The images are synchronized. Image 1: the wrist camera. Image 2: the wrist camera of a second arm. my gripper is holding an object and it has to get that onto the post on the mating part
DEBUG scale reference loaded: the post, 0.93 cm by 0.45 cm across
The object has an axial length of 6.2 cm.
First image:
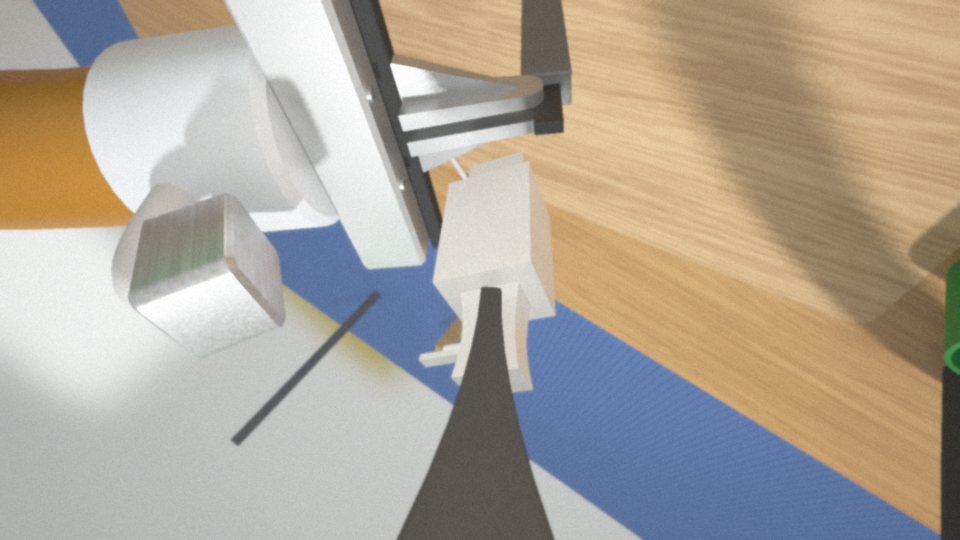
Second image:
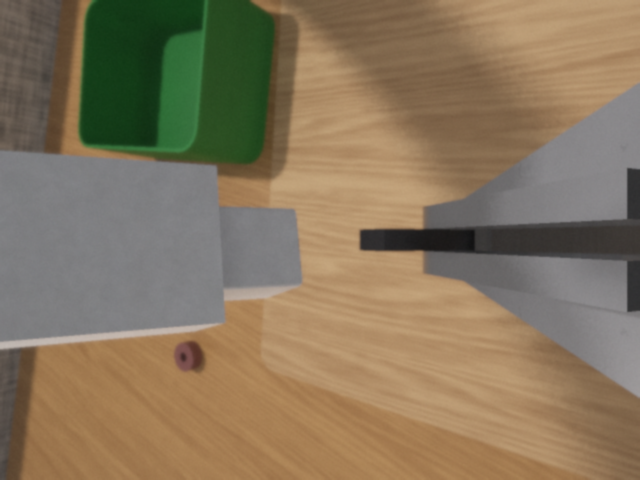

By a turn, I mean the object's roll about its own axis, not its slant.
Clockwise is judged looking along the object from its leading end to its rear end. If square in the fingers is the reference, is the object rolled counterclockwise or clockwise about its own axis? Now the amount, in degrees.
clockwise, 23°

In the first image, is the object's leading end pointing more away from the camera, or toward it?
away

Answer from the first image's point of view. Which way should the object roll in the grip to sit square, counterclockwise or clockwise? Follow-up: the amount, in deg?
clockwise, 23°

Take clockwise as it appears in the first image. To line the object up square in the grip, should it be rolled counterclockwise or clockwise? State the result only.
clockwise
